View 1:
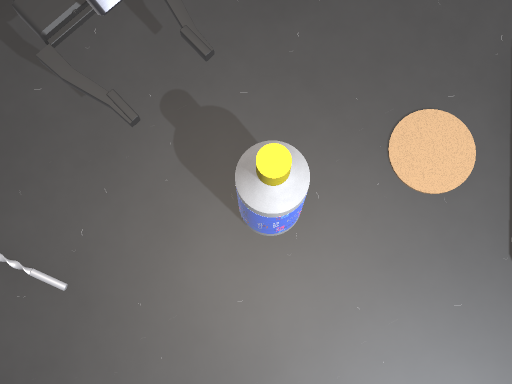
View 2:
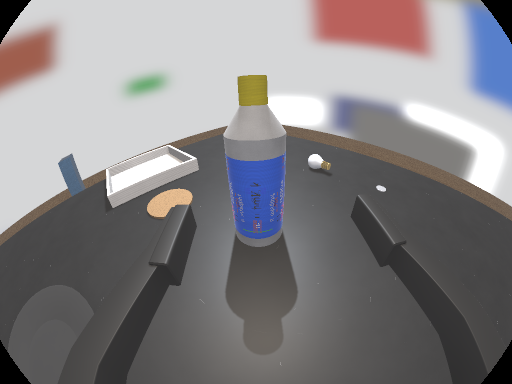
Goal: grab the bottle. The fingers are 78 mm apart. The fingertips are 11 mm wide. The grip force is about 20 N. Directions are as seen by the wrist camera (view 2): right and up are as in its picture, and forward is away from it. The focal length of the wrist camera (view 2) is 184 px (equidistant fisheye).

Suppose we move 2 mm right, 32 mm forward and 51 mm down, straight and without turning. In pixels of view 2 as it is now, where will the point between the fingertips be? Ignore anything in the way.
[274, 280]

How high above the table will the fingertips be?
64 mm

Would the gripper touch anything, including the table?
No.

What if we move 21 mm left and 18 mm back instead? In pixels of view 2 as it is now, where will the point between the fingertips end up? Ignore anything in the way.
[226, 217]

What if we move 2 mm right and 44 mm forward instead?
[272, 205]
